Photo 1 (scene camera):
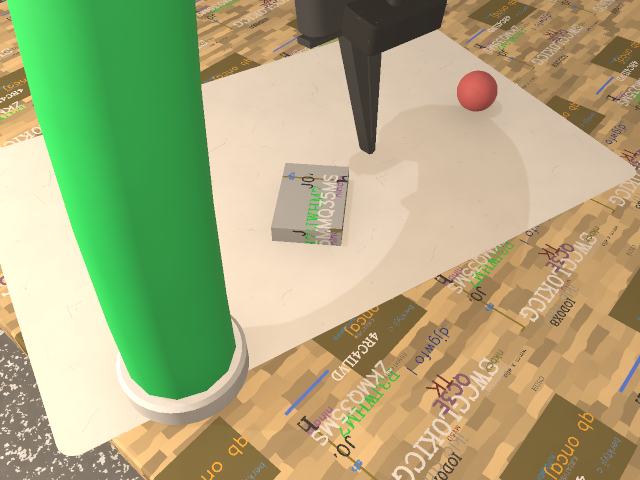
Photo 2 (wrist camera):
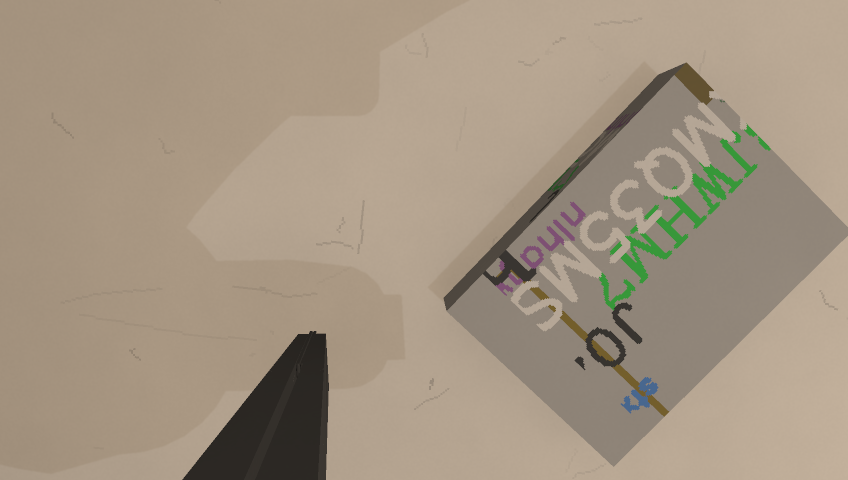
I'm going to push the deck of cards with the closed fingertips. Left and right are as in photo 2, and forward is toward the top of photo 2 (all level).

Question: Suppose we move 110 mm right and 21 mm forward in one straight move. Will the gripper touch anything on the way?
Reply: Yes
